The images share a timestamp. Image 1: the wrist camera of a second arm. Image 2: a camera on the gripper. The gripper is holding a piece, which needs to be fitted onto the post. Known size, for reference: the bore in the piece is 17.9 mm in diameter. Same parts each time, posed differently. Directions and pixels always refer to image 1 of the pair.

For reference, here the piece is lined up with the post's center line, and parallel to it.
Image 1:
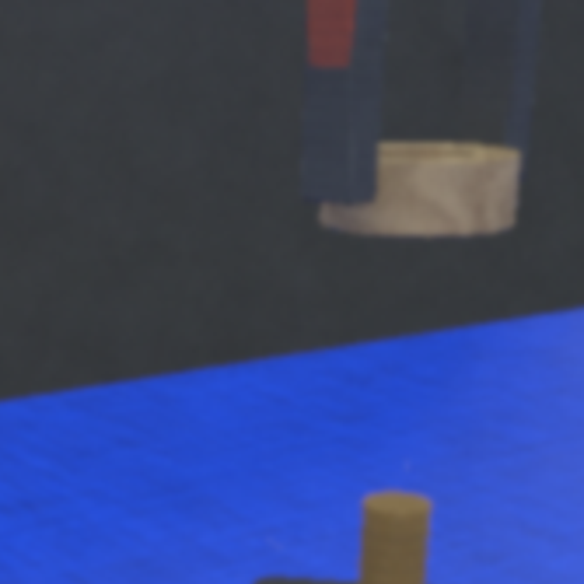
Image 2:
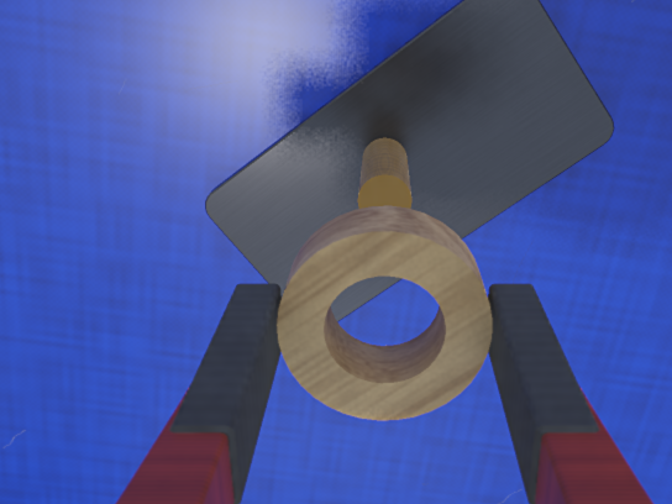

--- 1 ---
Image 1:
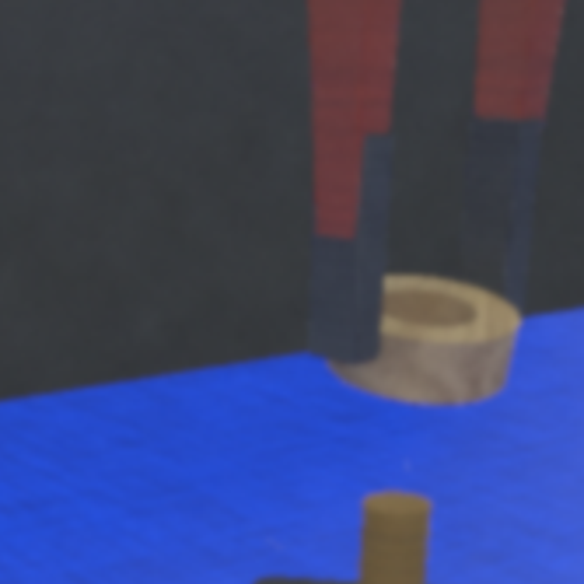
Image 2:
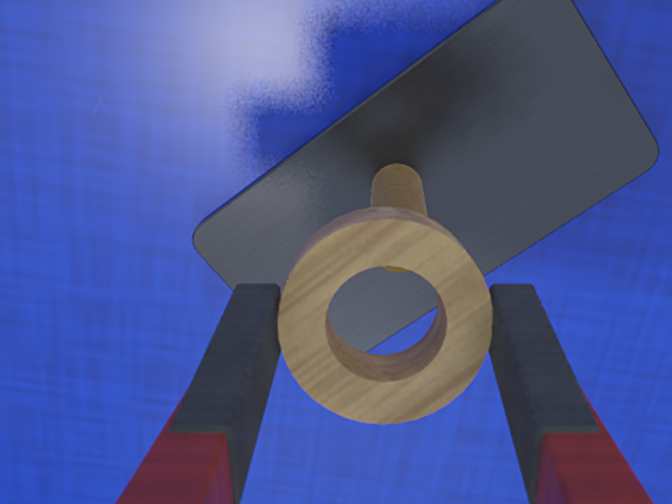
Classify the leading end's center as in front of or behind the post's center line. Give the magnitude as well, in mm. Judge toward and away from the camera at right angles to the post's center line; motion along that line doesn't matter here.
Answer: 3.0 mm behind
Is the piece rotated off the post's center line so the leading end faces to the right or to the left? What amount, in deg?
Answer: 6 deg left
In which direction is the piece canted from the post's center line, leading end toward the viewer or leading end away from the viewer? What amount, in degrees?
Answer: 9 deg away
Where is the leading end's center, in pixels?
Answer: (415, 368)
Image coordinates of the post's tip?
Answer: (397, 502)
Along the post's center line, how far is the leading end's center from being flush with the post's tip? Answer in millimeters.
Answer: 23.6 mm
